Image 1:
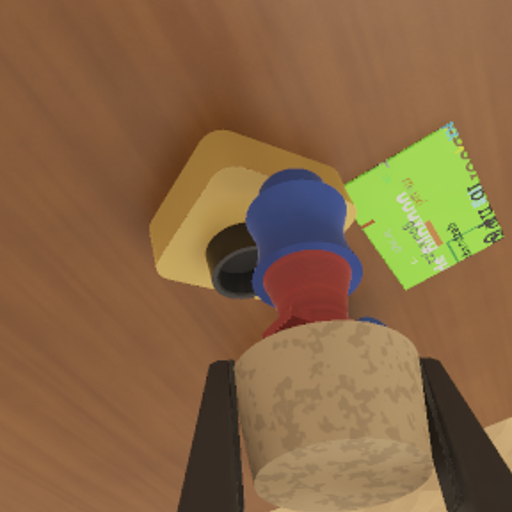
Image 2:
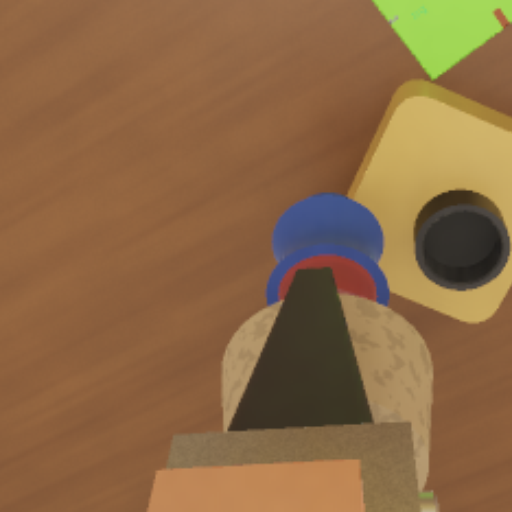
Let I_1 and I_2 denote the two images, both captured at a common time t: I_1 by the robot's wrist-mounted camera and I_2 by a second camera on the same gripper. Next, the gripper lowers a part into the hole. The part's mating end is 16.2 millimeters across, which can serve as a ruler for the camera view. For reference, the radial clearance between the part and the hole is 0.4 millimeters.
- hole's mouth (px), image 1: [249, 273]
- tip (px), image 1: [291, 192]
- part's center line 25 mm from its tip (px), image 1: [306, 274]
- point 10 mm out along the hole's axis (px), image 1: [258, 302]
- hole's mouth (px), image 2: [462, 248]
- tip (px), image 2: [328, 223]
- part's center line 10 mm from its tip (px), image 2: [327, 248]
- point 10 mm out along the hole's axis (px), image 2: [466, 268]
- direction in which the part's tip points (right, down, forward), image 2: [0.01, -0.53, 0.85]
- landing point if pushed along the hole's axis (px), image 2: [328, 220]
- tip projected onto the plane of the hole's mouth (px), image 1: [290, 188]
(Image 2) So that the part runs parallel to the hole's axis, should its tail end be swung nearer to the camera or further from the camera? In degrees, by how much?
9° nearer
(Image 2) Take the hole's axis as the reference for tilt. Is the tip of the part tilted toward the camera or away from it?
toward
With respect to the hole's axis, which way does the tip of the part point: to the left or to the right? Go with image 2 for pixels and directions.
left
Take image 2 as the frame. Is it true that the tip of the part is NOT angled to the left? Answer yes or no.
no
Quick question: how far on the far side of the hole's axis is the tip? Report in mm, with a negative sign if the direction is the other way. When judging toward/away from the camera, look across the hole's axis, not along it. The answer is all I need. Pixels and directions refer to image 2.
-7.0
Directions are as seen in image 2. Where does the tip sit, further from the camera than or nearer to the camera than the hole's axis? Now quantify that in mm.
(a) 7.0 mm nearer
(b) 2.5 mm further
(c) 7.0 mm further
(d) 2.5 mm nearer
a
